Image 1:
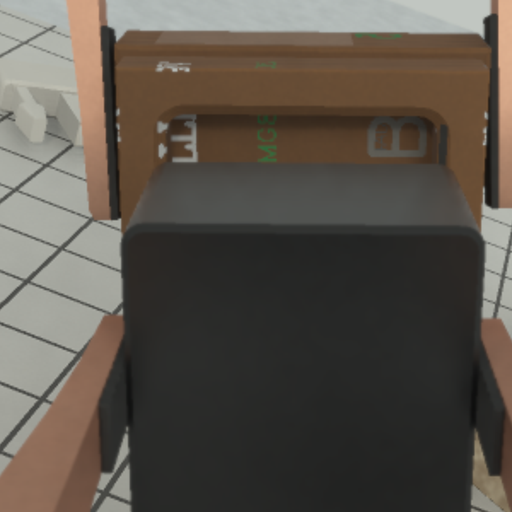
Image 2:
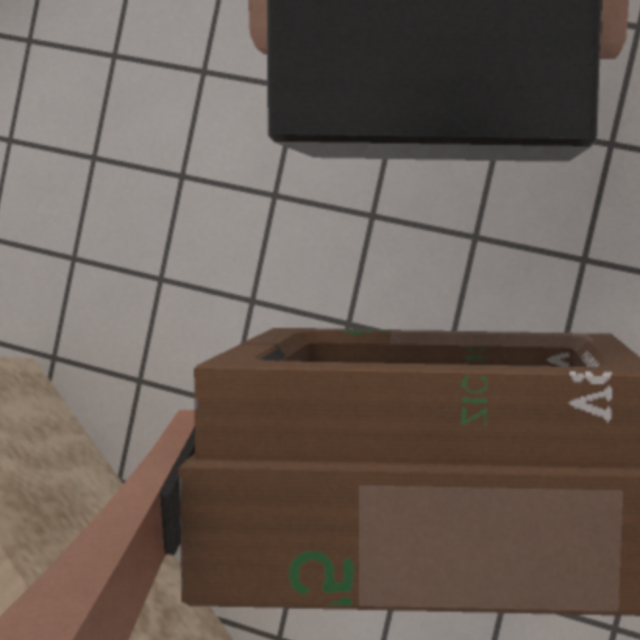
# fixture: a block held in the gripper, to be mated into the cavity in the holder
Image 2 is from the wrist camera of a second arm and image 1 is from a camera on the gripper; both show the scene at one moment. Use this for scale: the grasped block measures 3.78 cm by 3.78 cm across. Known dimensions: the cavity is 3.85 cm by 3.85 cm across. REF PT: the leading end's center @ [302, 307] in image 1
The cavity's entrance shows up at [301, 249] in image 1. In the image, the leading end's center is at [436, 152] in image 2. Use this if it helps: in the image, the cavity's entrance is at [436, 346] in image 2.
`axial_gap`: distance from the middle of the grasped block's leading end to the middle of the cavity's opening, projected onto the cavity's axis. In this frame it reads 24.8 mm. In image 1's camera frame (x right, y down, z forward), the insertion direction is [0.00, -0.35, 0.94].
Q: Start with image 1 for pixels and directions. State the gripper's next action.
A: It's lined up and straight, so slide it straight in.

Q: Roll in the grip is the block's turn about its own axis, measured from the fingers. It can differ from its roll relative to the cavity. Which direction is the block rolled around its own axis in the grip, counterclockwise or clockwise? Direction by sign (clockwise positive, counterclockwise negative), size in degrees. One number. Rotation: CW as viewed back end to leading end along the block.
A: 0
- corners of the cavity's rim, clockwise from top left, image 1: [164, 116], [440, 118], [428, 374], [171, 372]
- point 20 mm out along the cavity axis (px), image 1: [300, 294]
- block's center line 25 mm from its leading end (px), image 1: [302, 381]
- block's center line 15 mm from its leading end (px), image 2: [438, 31]
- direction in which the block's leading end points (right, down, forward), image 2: [-0.02, 0.99, 0.16]
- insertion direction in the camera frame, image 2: [-0.02, 0.99, 0.16]
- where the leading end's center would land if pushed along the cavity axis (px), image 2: [434, 346]
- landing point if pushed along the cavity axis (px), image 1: [303, 250]

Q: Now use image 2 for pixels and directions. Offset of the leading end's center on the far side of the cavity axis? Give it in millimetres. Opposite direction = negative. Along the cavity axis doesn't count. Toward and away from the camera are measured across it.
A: 0
